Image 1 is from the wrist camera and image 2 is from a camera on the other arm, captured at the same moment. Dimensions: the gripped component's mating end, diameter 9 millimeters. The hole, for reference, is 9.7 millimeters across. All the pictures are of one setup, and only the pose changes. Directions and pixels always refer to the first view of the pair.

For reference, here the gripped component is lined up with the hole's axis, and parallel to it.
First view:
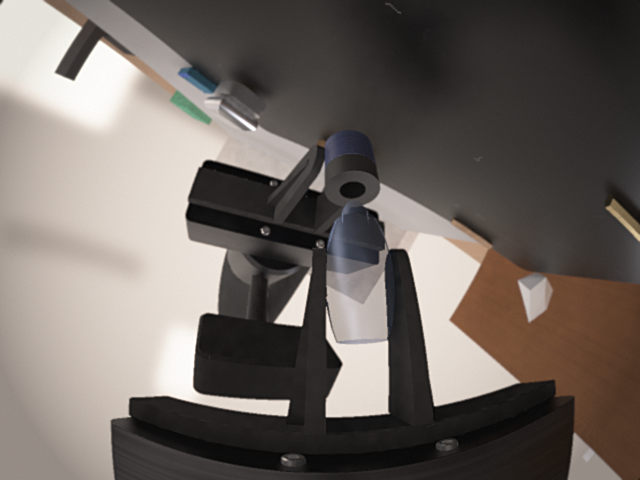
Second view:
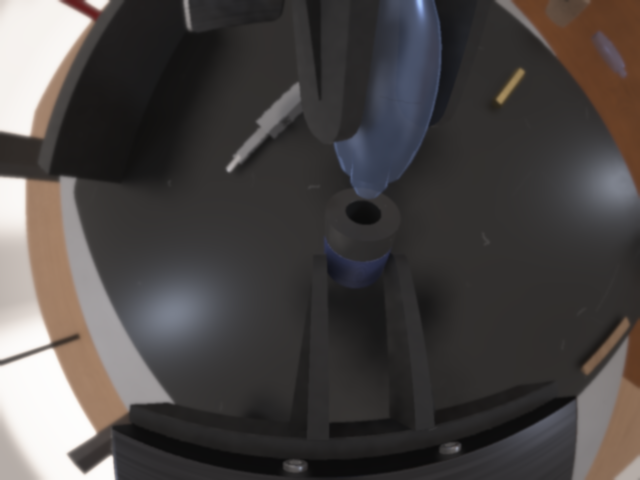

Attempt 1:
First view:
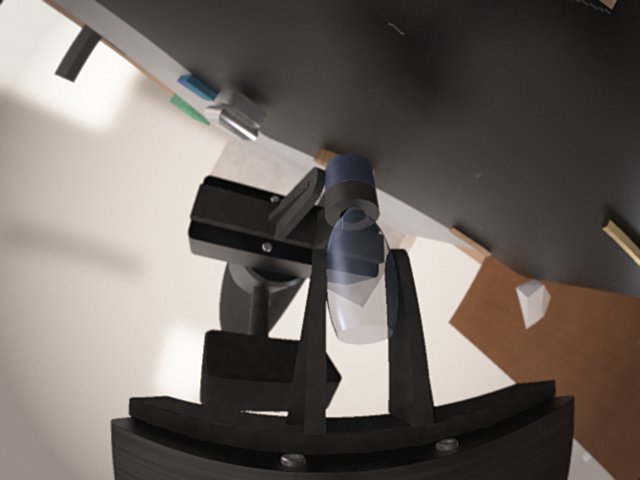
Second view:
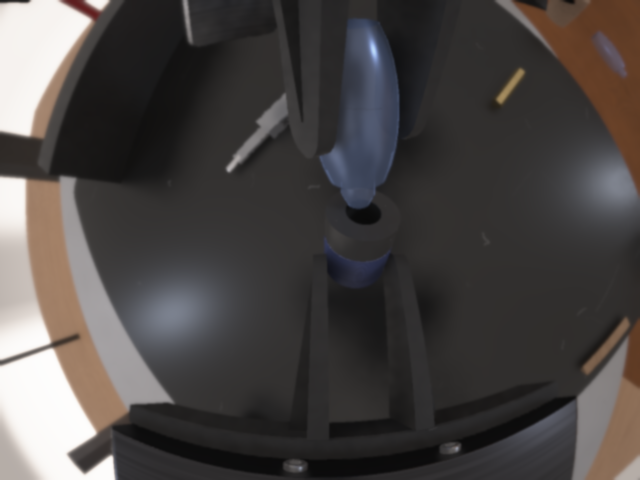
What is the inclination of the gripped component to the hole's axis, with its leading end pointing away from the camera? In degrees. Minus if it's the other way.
13
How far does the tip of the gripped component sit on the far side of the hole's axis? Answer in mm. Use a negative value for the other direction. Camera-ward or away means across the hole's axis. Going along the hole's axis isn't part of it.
-2.8
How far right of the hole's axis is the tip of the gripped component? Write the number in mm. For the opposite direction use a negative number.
0.6

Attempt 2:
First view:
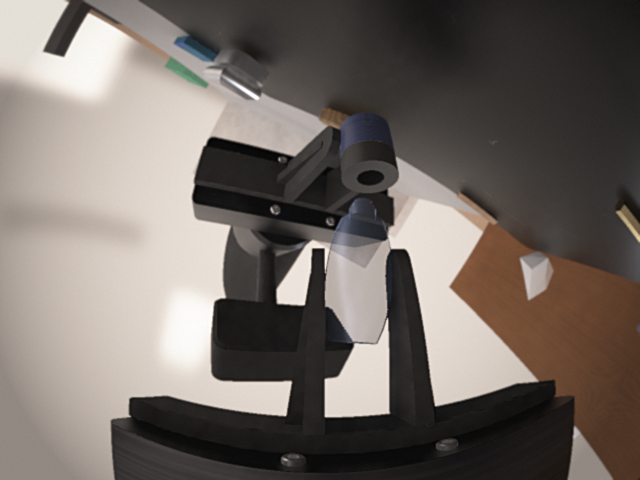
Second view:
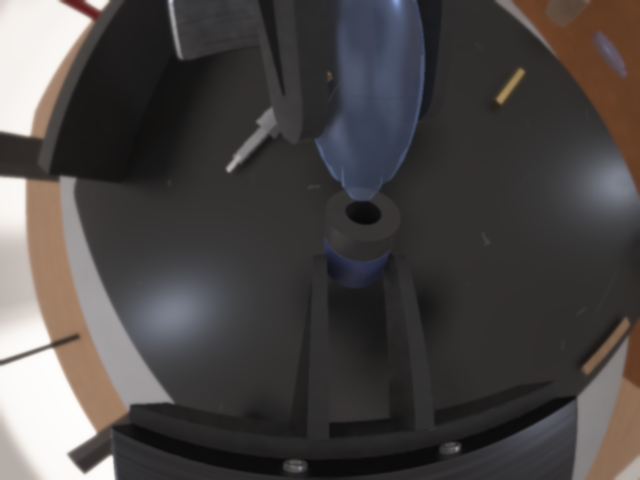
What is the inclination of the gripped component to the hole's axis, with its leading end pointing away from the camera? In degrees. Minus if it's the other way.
2
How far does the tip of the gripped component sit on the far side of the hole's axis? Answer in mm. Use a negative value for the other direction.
0.9
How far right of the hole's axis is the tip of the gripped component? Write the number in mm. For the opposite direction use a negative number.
-3.4
